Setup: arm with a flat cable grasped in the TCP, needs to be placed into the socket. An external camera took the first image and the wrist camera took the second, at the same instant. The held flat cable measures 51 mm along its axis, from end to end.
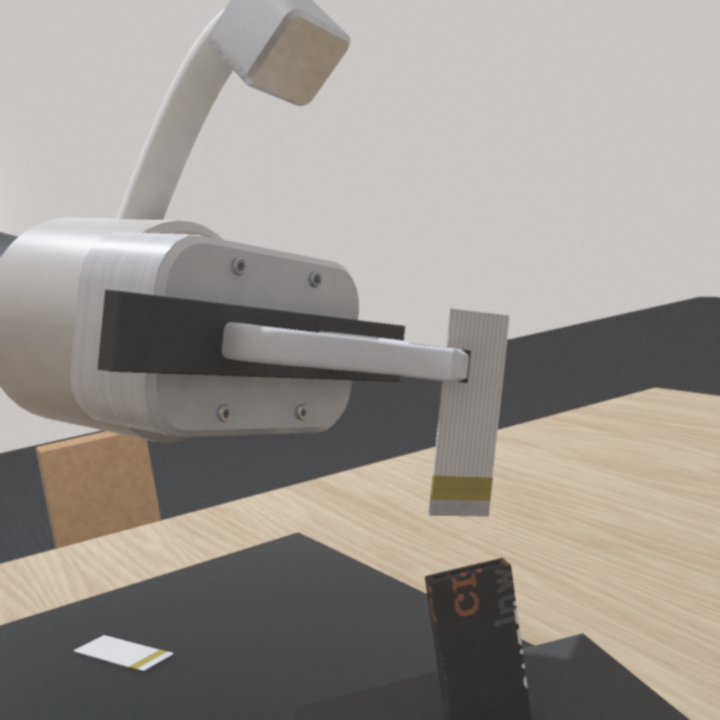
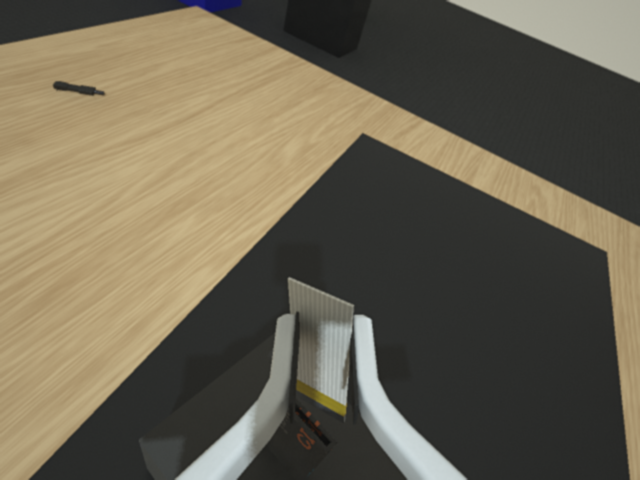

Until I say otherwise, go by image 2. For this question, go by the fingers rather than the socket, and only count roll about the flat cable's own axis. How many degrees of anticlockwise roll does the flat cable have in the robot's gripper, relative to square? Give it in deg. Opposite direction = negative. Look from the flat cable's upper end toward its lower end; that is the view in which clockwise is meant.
-30.0
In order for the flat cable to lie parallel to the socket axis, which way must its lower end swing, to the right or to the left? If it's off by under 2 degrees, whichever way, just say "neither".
left
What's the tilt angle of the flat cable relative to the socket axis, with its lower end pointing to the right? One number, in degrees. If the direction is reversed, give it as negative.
13.5
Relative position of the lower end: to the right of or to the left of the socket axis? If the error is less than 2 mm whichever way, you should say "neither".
neither
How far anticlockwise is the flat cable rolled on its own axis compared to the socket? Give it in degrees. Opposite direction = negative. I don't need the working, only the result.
10.7
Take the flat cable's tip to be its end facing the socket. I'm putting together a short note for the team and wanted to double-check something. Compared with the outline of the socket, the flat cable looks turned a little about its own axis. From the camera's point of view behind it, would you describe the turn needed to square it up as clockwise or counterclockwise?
Clockwise
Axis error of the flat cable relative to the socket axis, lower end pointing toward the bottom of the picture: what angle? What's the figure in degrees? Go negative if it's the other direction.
8.0
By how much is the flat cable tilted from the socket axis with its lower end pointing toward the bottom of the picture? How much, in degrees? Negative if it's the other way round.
8.0
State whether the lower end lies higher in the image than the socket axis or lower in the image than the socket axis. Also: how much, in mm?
0.2 mm lower
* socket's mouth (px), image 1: [467, 569]
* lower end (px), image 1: [458, 515]
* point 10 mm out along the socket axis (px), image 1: [462, 531]
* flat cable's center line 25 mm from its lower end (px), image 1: [469, 416]
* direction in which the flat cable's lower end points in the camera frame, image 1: [-0.10, 0.99, 0.02]
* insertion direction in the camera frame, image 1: [0.15, 0.98, 0.14]
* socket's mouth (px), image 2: [309, 422]
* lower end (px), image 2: [319, 408]
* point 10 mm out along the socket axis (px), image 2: [316, 412]
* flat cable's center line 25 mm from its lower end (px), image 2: [319, 360]
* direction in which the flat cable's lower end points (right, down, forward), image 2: [0.00, 0.78, 0.62]
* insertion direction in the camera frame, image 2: [-0.23, 0.67, 0.71]
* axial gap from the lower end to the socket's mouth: 14.2 mm
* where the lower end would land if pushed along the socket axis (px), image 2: [310, 423]
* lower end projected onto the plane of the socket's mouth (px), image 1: [466, 569]
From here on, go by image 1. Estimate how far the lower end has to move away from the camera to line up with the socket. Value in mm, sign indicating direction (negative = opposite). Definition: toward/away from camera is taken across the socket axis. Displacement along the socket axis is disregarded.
0.1
